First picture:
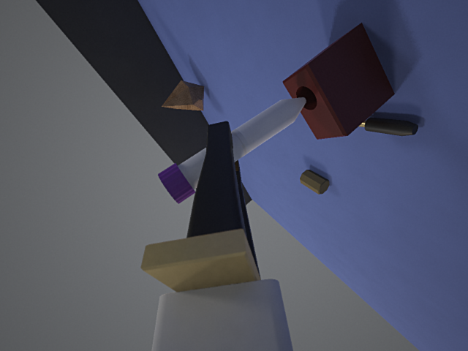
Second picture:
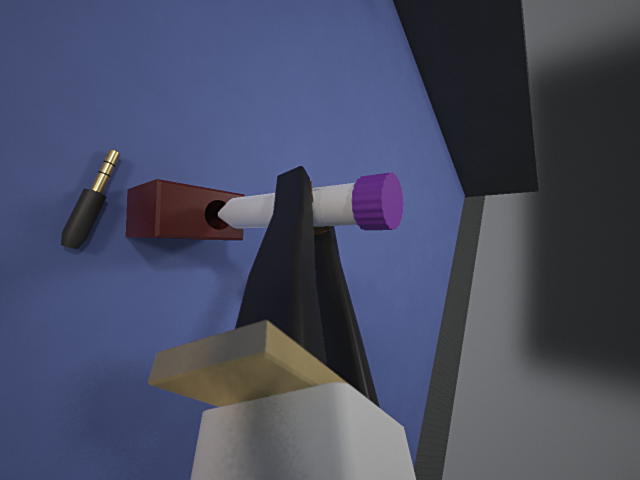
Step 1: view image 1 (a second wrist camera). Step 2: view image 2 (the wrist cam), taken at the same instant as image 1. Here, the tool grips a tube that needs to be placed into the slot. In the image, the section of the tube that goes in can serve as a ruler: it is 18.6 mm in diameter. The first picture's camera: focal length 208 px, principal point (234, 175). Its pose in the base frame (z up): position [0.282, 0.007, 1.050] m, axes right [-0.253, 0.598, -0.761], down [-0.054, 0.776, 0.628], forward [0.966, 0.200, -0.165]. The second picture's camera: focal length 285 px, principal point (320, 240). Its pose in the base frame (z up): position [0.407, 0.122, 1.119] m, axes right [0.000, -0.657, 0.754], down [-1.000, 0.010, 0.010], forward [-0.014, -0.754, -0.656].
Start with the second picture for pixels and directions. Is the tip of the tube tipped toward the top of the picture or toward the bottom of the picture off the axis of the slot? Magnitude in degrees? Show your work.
Tip at (221, 214)
50 mm back along its center line: (276, 210)
If it were straight, that would be at (270, 209)
The difference has a component of 1.0 px toward the bottom of the picture
At about 1.88 px/mm, that's 1.0 / 1.88 = 0.5 mm
Its tail end leans asin(0.5 / 50) = 1° that way, so its tip points toward the top of the picture
Answer: up, 1°
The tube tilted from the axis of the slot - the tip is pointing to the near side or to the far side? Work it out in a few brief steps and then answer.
Tip at (221, 214)
50 mm back along its center line: (276, 210)
If it were straight, that would be at (270, 209)
The difference has a component of 6.3 px to the far side
At about 1.45 px/mm, that's 6.3 / 1.45 = 4.3 mm
Its tail end leans asin(4.3 / 50) = 5° that way, so its tip points to the near side
Answer: near side
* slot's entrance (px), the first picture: (306, 98)
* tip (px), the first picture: (303, 100)
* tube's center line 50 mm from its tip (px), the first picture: (250, 135)
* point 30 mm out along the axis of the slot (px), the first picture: (276, 122)
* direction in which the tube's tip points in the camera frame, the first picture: [0.81, -0.56, 0.18]
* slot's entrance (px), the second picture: (219, 214)
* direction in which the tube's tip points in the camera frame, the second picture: [-0.81, -0.01, 0.59]
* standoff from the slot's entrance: 2.3 mm
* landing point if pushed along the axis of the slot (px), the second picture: (219, 214)
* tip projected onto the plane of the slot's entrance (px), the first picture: (306, 98)
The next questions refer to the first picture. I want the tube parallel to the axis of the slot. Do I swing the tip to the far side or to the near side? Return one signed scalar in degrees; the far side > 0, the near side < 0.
-1
